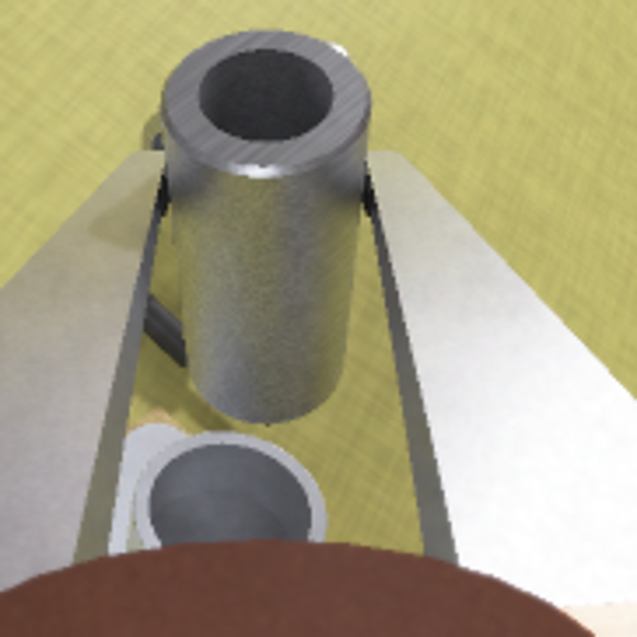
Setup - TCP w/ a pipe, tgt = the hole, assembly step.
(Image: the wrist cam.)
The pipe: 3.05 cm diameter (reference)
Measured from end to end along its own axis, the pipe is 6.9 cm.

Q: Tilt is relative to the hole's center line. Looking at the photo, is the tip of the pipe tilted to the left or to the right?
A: To the right.
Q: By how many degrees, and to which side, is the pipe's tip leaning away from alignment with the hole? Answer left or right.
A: 8 degrees, right
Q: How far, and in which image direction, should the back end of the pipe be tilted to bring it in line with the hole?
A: 8° to the right
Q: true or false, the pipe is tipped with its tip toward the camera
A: false
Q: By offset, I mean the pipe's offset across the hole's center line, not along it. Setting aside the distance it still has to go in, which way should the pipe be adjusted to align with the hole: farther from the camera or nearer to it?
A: Nearer
